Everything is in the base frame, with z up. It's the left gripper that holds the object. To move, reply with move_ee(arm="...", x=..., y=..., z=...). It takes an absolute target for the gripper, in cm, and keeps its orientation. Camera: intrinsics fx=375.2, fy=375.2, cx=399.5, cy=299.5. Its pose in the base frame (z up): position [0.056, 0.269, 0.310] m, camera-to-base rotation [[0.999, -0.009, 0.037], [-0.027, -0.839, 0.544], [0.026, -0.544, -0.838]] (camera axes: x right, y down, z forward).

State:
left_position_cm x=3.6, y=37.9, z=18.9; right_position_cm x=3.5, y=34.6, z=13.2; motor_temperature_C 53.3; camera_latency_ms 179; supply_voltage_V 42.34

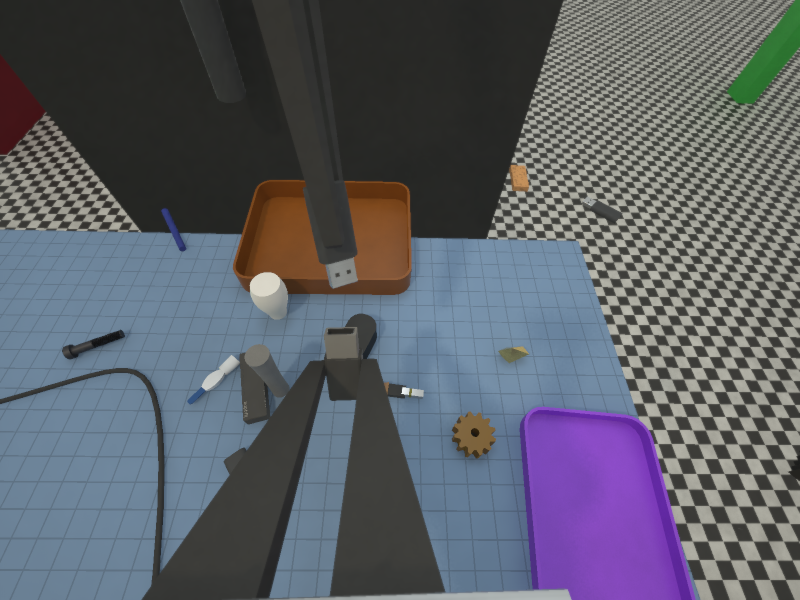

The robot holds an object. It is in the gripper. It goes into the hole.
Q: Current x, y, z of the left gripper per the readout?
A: x=3.6, y=37.9, z=18.9

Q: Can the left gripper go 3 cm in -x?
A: move_ee(arm="left", x=0.6, y=37.9, z=18.9)

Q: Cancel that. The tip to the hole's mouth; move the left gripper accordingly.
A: move_ee(arm="left", x=3.3, y=36.7, z=16.6)
